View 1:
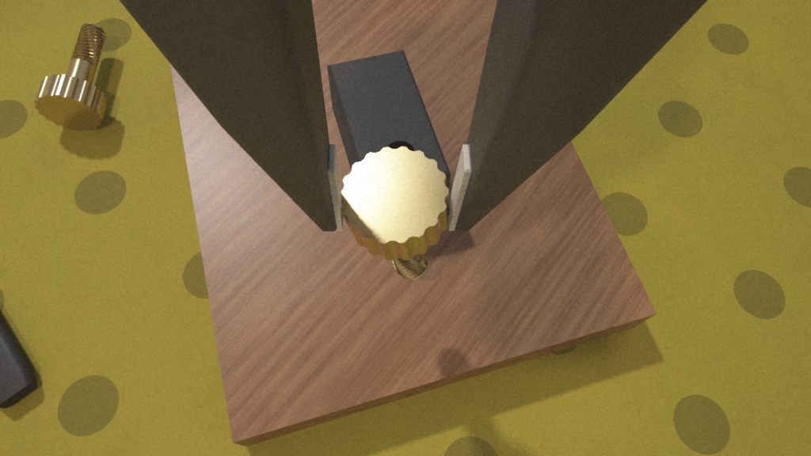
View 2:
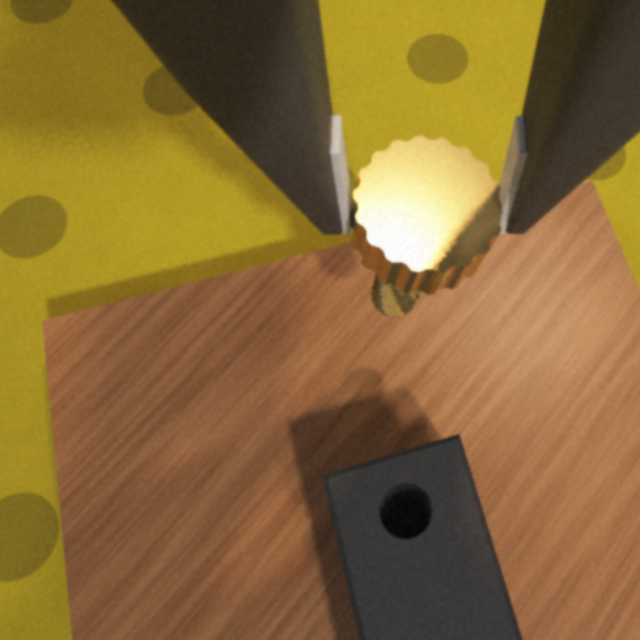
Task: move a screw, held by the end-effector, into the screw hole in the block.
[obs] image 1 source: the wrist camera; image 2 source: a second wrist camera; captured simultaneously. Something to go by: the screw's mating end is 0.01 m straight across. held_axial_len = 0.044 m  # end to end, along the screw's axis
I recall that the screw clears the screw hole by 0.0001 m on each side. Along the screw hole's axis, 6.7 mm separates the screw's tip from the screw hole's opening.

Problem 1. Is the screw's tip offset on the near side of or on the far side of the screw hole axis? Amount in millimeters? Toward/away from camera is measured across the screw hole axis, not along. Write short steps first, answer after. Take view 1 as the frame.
Tip at [411, 264], screw hole at [400, 153]
Gap along the axis ≈ 6.7 mm
Pushed straight in, it lands at [410, 272]
Its miss has a component of 116.9 px to the near side
Scale that way ≈ 2.84 px/mm
Offset = 116.9 / 2.84 = 41.2 mm
Final answer: 41.2 mm to the near side
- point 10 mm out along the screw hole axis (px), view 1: [401, 136]
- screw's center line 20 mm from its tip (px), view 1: [404, 236]
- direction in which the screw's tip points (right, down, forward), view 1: [0.10, 0.42, 0.90]
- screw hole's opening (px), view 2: [405, 510]
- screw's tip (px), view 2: [393, 295]
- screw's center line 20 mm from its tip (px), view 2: [408, 259]
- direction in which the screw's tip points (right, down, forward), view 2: [-0.18, 0.41, 0.89]
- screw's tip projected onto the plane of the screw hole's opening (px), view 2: [394, 306]
